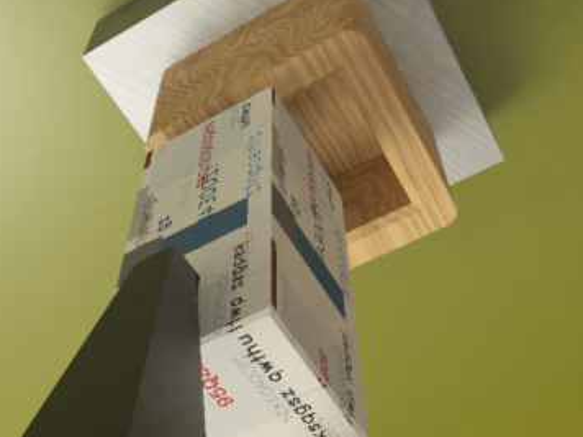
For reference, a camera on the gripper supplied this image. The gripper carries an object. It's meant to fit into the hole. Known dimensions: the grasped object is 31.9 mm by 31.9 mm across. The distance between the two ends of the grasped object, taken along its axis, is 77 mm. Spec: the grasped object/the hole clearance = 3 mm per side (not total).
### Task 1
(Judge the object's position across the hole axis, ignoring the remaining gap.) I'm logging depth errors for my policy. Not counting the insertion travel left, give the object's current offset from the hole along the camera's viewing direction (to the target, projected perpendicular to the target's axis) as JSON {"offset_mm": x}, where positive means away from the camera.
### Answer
{"offset_mm": -5}
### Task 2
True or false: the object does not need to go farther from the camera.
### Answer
False
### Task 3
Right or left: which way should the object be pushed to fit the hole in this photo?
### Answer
It should be pushed to the right.
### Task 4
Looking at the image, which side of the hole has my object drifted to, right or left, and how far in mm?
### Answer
Left, 13 mm
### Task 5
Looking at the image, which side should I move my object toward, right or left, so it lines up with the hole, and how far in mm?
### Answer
Right, 13 mm
